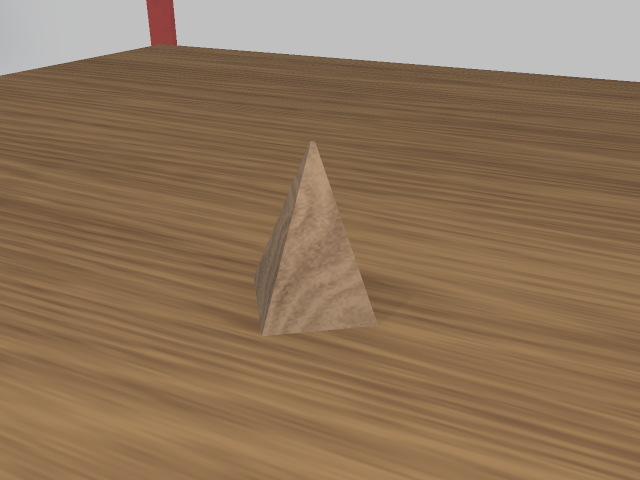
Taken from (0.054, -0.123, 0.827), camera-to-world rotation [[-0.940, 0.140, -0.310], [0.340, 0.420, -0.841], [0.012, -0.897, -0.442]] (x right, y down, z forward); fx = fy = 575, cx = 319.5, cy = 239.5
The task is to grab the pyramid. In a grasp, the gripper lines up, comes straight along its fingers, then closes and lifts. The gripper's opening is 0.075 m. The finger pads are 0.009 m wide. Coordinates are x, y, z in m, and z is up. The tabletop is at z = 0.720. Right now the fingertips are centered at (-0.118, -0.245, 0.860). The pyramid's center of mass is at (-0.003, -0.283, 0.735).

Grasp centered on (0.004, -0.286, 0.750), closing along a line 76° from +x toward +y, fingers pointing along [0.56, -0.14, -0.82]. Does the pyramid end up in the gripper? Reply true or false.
true
